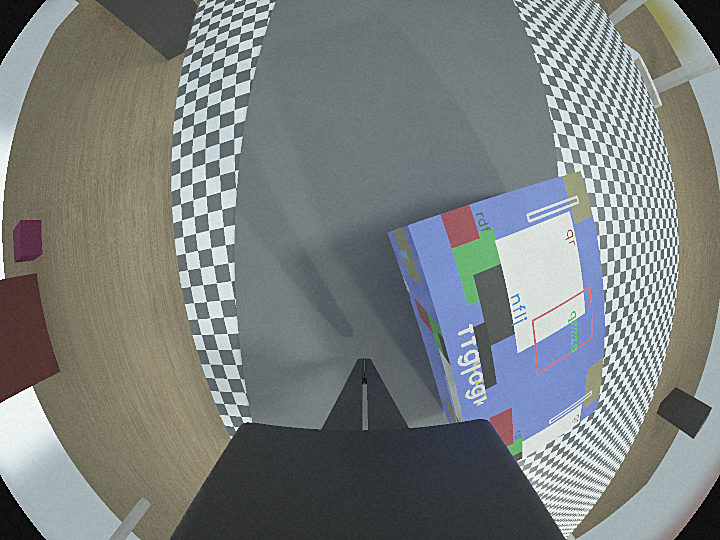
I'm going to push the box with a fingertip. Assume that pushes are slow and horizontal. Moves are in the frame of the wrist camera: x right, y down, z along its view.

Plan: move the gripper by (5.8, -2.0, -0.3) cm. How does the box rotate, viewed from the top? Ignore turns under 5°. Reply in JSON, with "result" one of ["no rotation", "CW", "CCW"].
{"result": "no rotation"}
